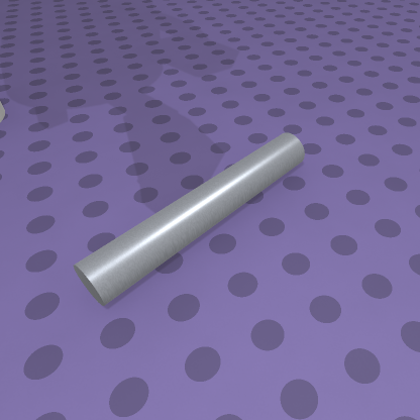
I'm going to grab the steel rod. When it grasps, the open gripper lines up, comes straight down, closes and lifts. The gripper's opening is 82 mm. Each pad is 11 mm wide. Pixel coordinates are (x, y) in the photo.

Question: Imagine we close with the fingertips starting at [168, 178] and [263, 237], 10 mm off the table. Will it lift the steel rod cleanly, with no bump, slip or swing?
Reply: Yes
